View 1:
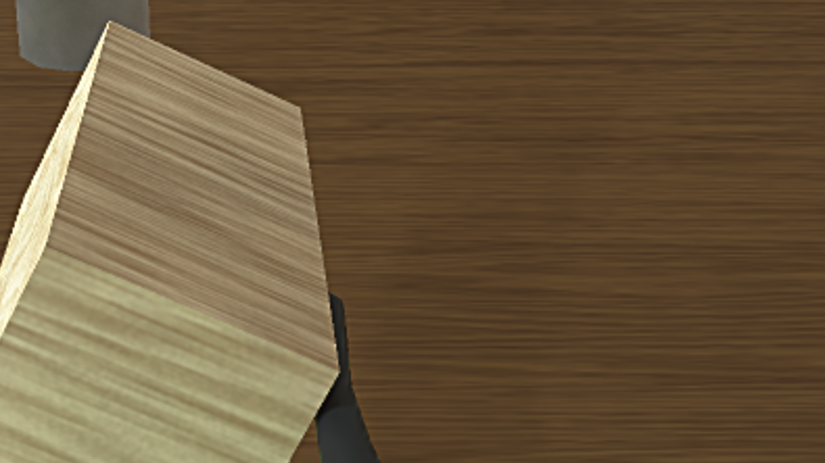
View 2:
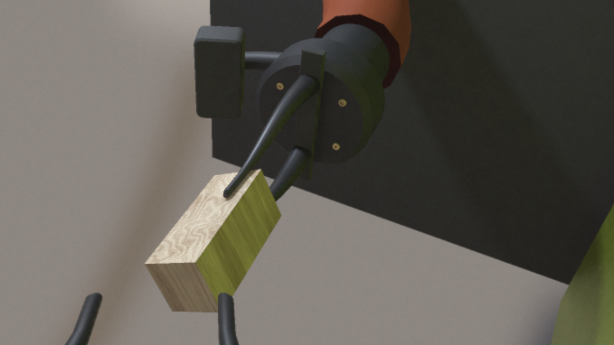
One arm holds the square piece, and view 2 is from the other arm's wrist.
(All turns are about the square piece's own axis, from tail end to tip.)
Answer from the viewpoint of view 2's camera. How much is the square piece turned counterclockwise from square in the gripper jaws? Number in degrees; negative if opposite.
26

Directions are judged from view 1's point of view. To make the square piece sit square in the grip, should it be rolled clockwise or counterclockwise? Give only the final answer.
counterclockwise

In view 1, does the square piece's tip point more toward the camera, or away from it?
away

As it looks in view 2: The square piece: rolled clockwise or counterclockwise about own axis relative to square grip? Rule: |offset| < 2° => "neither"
counterclockwise

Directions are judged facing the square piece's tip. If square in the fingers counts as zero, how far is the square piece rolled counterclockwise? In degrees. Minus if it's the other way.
26
